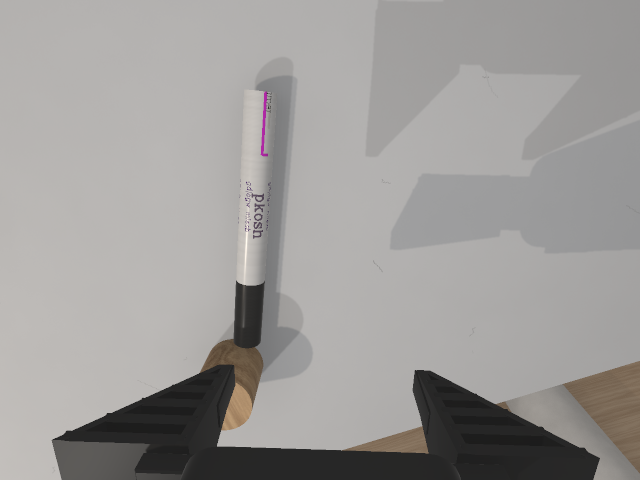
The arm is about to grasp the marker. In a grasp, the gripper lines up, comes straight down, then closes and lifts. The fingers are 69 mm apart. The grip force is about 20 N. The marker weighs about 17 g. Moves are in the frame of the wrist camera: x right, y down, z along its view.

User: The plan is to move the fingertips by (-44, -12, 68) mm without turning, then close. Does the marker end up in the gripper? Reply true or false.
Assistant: false

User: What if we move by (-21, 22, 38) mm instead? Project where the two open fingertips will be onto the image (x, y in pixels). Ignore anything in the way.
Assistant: (208, 391) and (349, 396)
